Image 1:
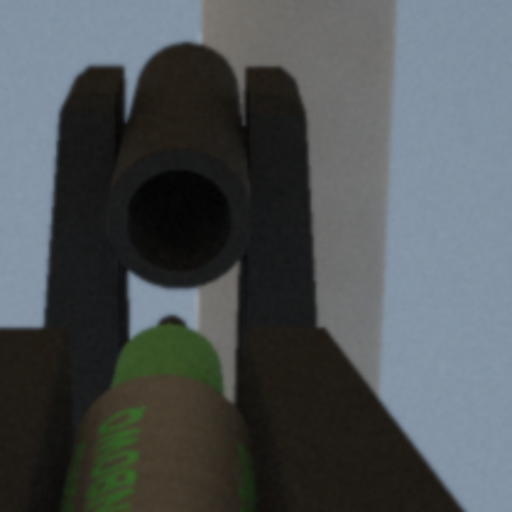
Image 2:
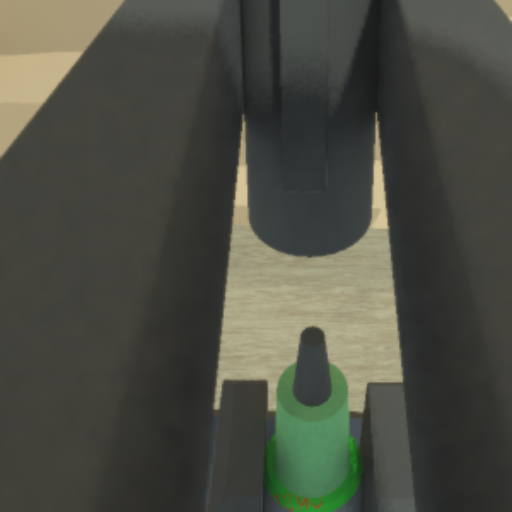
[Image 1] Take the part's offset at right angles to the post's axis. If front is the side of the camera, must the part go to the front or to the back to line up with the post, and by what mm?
To the back, 4.8 mm.

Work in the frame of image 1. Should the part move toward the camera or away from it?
away
